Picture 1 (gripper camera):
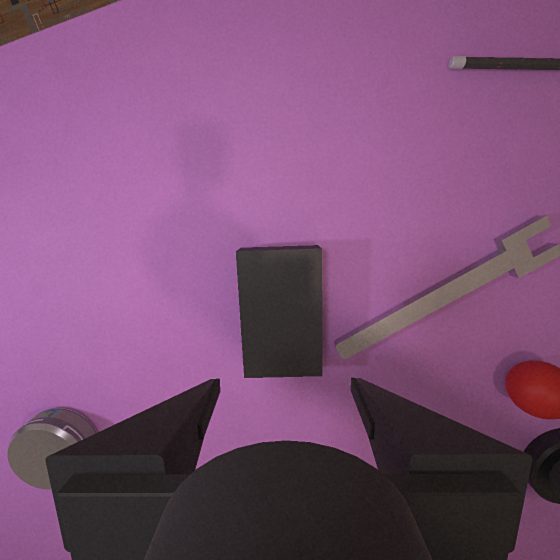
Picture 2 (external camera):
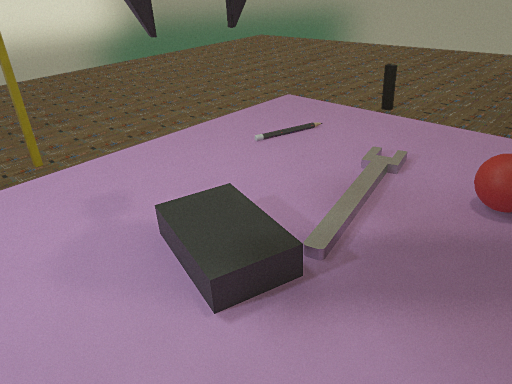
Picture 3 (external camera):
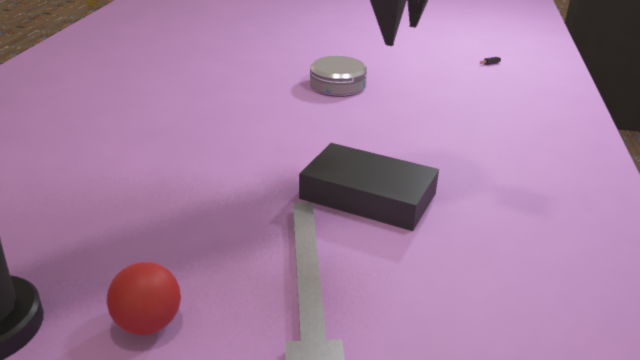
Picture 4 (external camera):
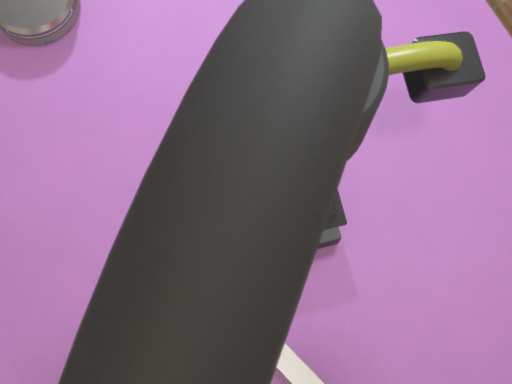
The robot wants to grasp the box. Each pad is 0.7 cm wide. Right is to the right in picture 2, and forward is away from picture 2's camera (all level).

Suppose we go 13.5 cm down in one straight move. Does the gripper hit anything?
No
